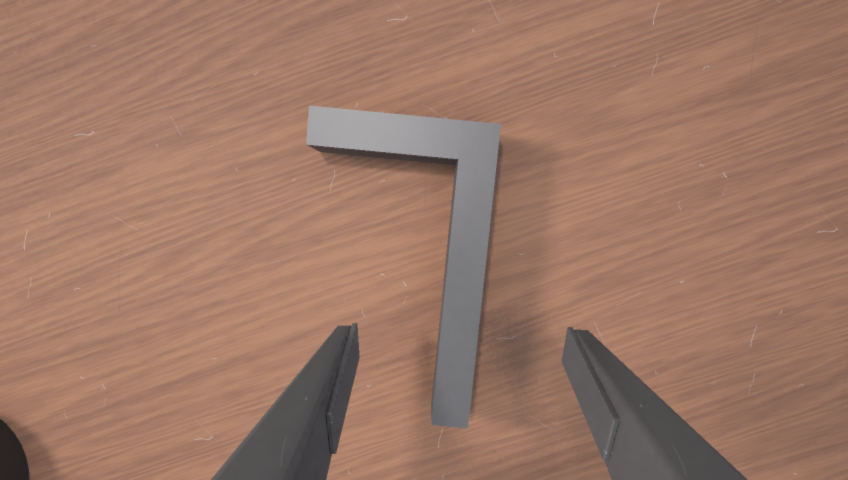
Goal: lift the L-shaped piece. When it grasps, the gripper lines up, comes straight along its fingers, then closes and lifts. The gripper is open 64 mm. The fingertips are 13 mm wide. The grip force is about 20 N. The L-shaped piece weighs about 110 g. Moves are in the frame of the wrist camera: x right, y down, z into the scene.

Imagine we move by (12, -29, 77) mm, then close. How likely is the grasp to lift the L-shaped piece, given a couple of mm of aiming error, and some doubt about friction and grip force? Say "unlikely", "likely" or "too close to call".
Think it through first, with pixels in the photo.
Open fingertips: (407, 245) and (535, 247)
Their height above the table: 35 mm
Way in: clear.
Between the pads: nothing. They close 6 mm short of it.
Answer: unlikely

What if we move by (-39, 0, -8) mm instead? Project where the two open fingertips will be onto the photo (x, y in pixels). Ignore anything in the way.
(222, 347) and (440, 351)

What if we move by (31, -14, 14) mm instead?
(453, 289) and (639, 292)

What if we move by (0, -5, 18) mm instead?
(366, 312) and (546, 315)

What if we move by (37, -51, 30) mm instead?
(465, 189) and (632, 191)

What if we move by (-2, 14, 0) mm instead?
(352, 384) and (557, 388)

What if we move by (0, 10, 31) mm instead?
(371, 346) and (536, 349)

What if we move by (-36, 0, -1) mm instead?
(243, 341) and (449, 344)

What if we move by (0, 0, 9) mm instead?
(362, 333) and (555, 337)
